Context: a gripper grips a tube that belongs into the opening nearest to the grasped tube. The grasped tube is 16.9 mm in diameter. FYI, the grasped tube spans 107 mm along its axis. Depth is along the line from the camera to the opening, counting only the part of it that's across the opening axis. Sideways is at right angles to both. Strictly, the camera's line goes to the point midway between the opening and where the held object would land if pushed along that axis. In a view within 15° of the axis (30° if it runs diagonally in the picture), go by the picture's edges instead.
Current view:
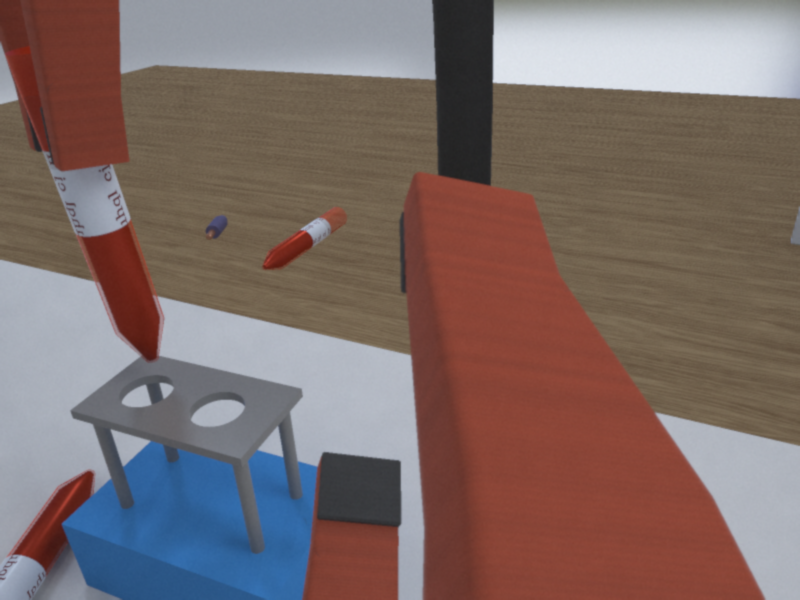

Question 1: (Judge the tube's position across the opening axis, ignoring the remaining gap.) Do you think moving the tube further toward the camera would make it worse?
No
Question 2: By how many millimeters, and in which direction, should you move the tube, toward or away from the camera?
6 mm toward the camera
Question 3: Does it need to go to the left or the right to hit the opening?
left
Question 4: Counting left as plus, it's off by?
-5 mm
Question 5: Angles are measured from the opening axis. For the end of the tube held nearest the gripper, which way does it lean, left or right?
left
